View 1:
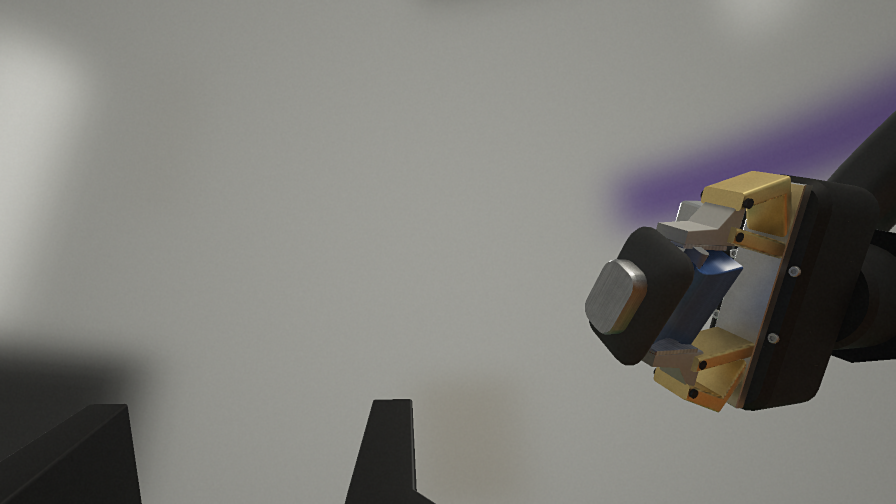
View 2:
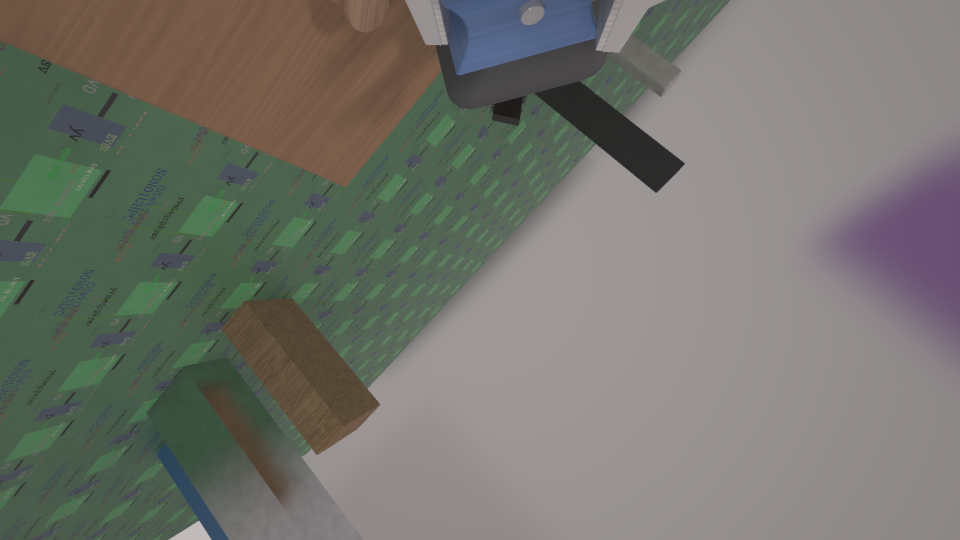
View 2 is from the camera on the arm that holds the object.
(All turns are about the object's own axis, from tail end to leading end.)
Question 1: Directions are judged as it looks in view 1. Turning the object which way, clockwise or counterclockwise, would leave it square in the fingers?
Counterclockwise
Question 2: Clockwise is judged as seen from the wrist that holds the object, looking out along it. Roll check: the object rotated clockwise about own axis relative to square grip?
No
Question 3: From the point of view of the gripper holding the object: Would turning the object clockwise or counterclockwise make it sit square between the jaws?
Clockwise
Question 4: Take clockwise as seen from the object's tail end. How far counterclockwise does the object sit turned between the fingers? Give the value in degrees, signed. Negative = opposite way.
19
